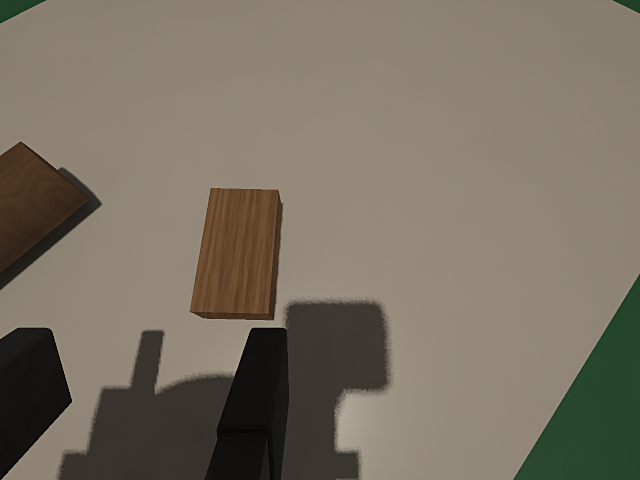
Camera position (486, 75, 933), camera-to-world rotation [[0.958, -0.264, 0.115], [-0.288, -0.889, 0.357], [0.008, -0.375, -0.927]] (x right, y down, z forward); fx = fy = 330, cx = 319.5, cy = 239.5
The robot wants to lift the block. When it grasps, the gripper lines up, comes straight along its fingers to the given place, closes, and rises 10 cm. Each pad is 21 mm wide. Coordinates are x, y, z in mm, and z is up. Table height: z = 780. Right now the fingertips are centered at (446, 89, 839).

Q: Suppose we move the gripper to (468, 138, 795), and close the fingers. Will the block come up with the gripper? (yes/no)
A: yes

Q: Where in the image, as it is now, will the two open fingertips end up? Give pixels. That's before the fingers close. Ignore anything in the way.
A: (183, 242) and (295, 242)

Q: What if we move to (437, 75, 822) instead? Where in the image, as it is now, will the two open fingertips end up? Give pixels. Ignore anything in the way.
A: (70, 425) and (240, 425)

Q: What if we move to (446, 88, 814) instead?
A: (116, 372) and (265, 371)

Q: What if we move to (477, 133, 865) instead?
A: (119, 148) and (317, 149)

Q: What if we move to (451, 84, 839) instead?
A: (83, 380) and (275, 379)
